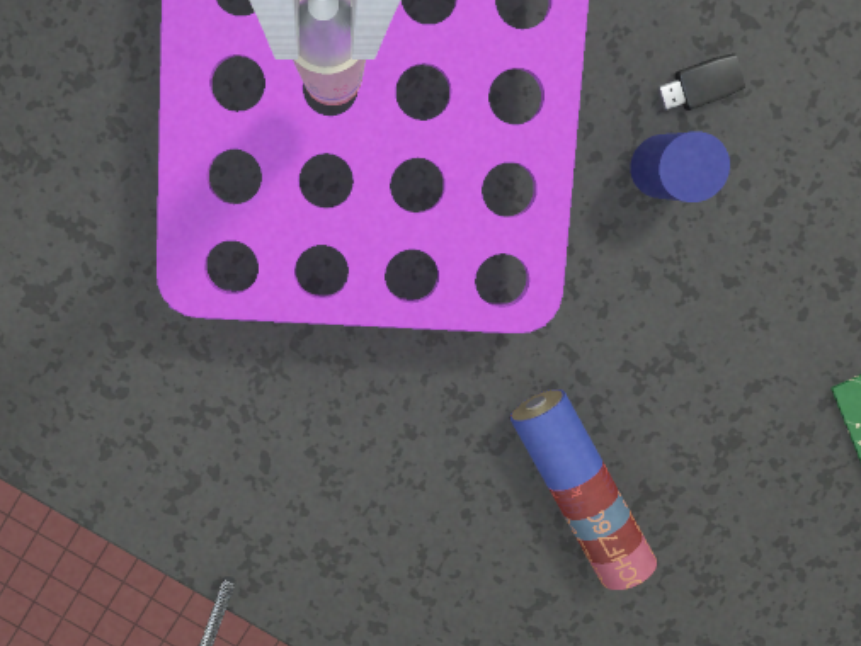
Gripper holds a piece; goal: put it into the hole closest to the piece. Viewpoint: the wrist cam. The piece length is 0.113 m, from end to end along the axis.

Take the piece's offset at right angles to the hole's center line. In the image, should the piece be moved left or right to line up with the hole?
Left

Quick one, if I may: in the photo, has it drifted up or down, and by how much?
Up, 1 mm

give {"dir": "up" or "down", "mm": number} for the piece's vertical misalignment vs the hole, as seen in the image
{"dir": "up", "mm": 1}

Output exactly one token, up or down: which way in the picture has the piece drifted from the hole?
up
